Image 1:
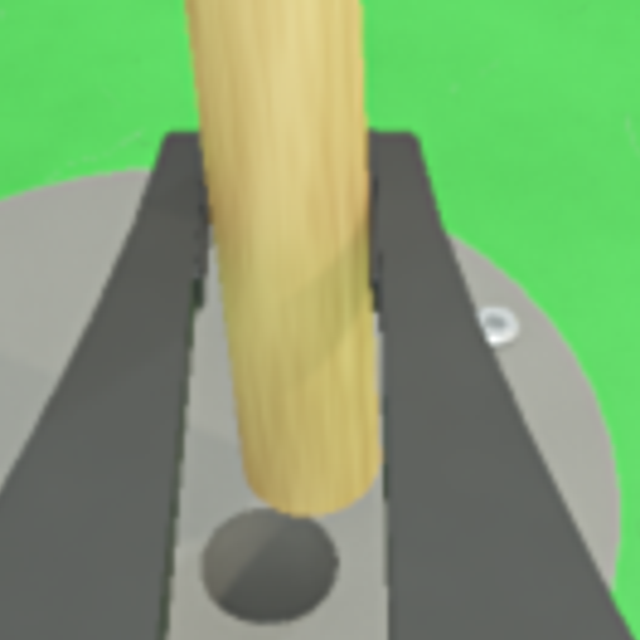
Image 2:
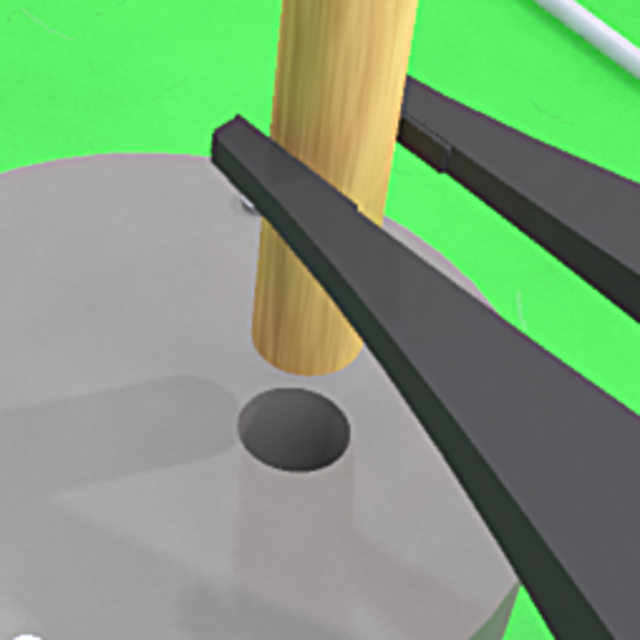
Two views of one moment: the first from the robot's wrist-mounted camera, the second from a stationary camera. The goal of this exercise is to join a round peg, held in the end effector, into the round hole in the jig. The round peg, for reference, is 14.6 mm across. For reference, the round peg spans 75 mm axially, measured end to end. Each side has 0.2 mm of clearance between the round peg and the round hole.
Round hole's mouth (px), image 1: (269, 564)
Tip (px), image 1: (311, 458)
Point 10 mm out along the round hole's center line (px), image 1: (267, 505)
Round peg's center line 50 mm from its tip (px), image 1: (279, 80)
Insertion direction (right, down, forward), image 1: [0.00, 0.80, 0.61]
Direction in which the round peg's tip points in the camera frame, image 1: [0.05, 0.80, 0.60]
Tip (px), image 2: (307, 333)
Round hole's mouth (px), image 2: (293, 429)
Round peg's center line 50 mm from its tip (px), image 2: (343, 46)
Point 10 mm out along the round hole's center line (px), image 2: (302, 380)
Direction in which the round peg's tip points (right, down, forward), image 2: [0.11, 0.61, 0.79]
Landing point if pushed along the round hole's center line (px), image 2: (296, 395)
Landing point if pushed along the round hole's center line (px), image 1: (311, 532)
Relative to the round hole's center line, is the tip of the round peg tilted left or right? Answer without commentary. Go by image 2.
Right
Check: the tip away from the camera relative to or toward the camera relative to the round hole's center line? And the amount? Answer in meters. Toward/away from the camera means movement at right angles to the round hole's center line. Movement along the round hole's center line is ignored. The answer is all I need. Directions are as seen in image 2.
Away, 0.0061 m
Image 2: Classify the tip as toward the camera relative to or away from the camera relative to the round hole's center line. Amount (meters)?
Away, 0.0061 m
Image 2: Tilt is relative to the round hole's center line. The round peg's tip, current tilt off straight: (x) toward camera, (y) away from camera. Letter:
y
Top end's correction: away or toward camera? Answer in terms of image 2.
away
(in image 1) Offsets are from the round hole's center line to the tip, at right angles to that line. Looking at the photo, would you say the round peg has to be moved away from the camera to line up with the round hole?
No
